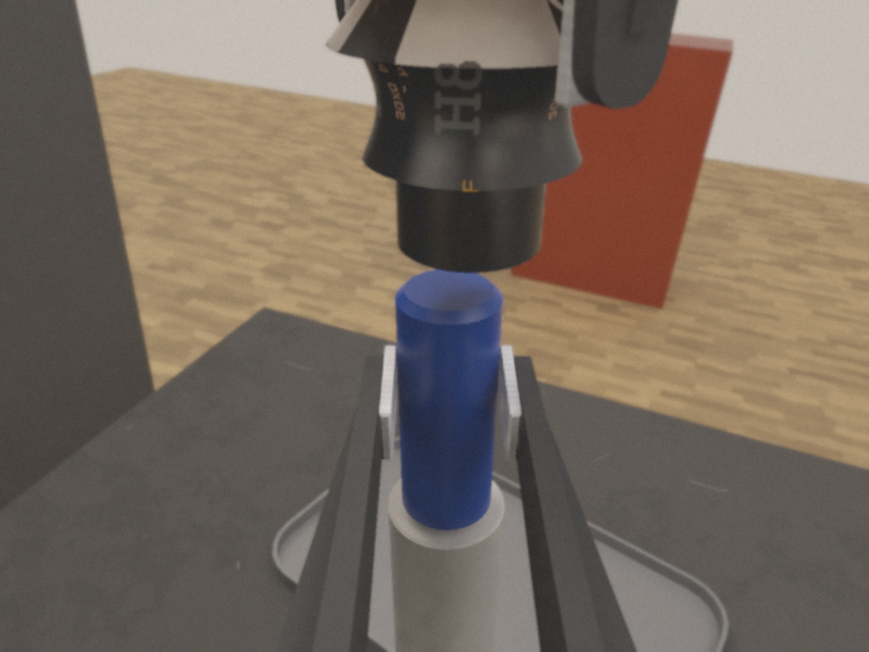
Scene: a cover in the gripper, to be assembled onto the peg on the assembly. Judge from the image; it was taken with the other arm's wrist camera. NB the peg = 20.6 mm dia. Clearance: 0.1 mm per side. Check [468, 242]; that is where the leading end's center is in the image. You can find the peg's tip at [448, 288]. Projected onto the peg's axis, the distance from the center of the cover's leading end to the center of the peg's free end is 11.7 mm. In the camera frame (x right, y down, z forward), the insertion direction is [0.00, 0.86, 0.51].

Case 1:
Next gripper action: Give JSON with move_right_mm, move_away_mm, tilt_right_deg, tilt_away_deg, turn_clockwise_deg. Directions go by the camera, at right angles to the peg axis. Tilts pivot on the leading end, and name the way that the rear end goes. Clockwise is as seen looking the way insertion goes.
{"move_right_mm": -3.4, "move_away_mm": 5.0, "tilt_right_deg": 0, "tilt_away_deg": 0, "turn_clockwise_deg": 0}
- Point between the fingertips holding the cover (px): [465, 66]
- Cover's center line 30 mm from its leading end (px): [473, 56]
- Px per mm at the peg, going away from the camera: 2.5
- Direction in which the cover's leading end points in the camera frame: [0.00, 0.86, 0.51]
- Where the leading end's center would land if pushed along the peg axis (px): [466, 301]
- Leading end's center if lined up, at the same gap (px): [449, 230]
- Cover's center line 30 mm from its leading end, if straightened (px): [473, 56]
